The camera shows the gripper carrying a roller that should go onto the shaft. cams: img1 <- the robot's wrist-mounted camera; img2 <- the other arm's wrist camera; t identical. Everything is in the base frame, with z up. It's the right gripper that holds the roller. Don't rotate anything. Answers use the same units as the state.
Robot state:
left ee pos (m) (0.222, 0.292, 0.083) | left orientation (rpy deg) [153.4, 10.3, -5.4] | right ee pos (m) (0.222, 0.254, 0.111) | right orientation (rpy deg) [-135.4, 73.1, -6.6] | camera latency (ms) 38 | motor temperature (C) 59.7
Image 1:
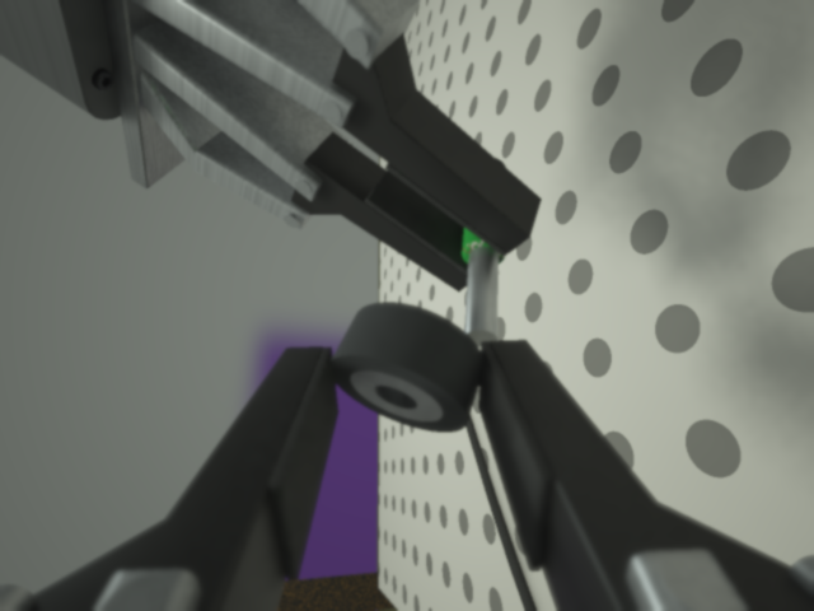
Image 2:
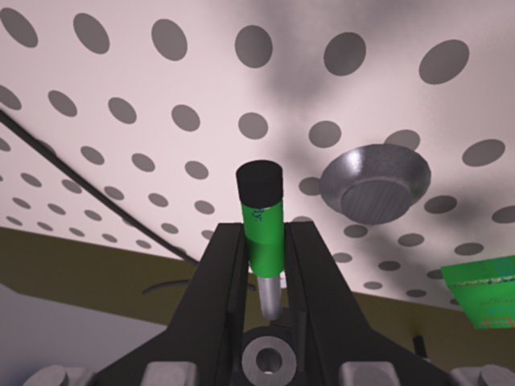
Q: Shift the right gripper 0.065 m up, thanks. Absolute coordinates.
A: (0.222, 0.254, 0.176)
